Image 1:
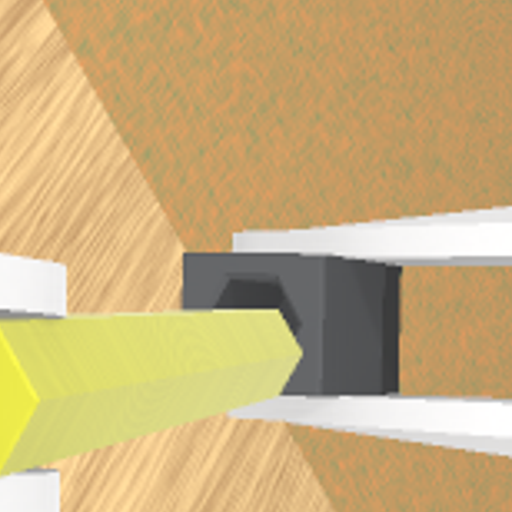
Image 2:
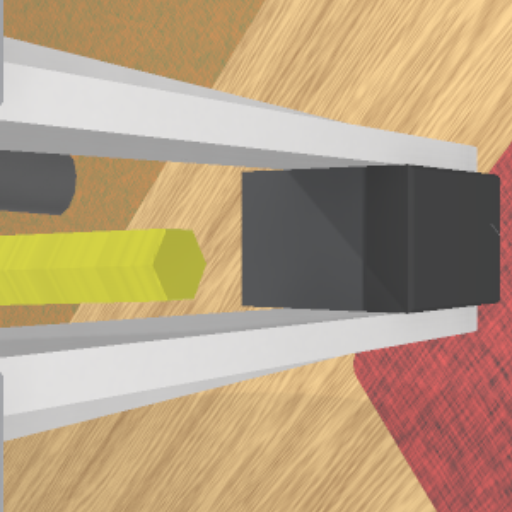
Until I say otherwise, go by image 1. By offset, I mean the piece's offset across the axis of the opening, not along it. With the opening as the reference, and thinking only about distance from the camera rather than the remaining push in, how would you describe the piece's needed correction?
Further from the camera
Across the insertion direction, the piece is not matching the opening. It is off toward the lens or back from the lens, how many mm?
Toward the lens, 7 mm.
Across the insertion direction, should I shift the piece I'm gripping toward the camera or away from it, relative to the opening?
I should shift it away from the camera.
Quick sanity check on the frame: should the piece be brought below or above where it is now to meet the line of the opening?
Above
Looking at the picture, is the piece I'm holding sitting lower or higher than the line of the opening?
lower
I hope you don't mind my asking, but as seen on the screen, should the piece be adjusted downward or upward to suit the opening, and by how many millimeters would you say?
Upward, 3 mm
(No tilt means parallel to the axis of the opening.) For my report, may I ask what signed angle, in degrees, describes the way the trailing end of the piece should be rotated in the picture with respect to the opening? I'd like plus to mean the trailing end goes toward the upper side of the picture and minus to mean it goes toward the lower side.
+2°
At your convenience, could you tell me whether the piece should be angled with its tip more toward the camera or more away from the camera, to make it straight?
Toward
